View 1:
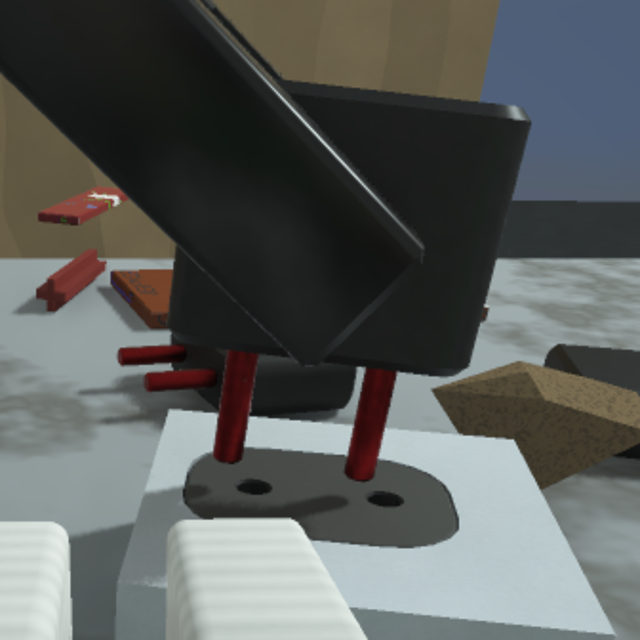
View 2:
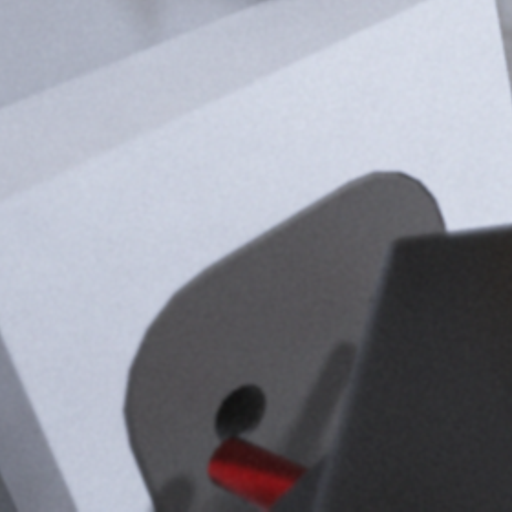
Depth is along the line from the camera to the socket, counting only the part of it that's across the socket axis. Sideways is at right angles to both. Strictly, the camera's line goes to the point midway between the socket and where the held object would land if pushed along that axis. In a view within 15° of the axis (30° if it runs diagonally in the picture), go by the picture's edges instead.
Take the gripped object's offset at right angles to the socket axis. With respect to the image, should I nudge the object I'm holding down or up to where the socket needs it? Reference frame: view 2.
up
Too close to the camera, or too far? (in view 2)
Too close.
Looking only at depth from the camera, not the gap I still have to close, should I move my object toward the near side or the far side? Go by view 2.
Toward the far side.
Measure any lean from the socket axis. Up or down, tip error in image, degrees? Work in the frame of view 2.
Down 5°
